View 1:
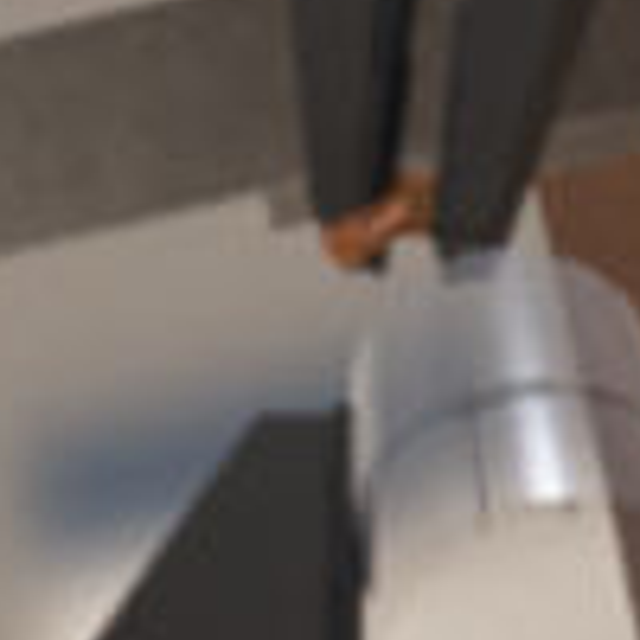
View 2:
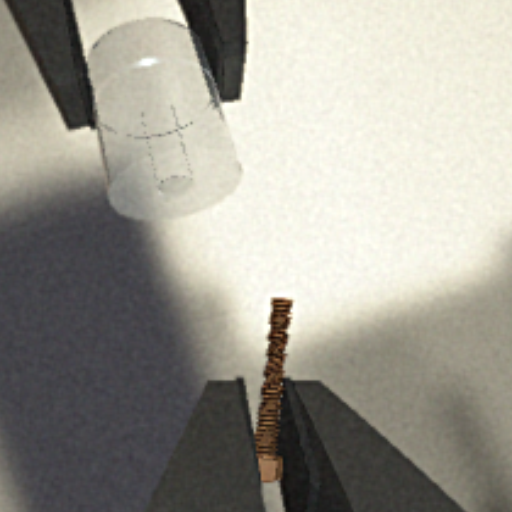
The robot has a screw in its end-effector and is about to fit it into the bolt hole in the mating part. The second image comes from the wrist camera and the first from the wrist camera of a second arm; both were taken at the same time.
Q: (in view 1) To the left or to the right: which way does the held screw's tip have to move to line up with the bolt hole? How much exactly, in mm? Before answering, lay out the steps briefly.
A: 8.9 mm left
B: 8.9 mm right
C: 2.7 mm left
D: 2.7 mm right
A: Tip at (343, 245), bolt hole at (504, 388)
Gap along the axis ≈ 17.4 mm
Pushed straight in, it lands at (342, 376)
Its miss has a component of 160.5 px to the left
Scale that way ≈ 18.02 px/mm
Offset = 160.5 / 18.02 = 8.9 mm
Final answer: B
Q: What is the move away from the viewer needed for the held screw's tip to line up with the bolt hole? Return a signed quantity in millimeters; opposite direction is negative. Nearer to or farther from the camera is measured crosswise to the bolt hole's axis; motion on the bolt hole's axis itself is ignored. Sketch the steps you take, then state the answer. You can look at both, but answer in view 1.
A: View 1: tip at (343, 245), bolt hole at (504, 388)
View 2: tip at (282, 298), bolt hole at (176, 187)
Let g be the gap along the axis, d the offset away from view 1's camera, and s the offset to the right in view 1
s ≈ -8.9 mm
In view 1 it looks 11.1 mm out along the axis: 0.51 g - 0.85 d - 0.09 s = 11.1
In view 2 it looks 15.0 mm out along the axis: 0.86 g + 0.5 d - 0.1 s = 15.0
Solving: g = 17.4 mm, d = -1.7 mm
Final answer: +1.7
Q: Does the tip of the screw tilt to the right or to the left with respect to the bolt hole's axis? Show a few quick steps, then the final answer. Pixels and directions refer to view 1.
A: Tip at (343, 245)
20 mm back along its center line: (421, 204)
If it were straight, that would be at (343, 138)
The difference has a component of 70.6 px to the right
At about 12.83 px/mm, that's 70.6 / 12.83 = 5.5 mm
Its tail end leans asin(5.5 / 20) = 16° that way, so its tip points to the left
Final answer: left
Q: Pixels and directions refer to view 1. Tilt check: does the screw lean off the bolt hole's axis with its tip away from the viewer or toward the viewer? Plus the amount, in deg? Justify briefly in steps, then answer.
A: Tip at (343, 245)
20 mm back along its center line: (421, 204)
If it were straight, that would be at (343, 138)
The difference has a component of 66.1 px away from the viewer
At about 11.79 px/mm, that's 66.1 / 11.79 = 5.6 mm
Its tail end leans asin(5.6 / 20) = 16° that way, so its tip points toward the viewer
Final answer: toward, 16°
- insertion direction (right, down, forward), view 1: [0.00, 0.59, -0.81]
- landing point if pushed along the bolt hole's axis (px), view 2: (246, 173)
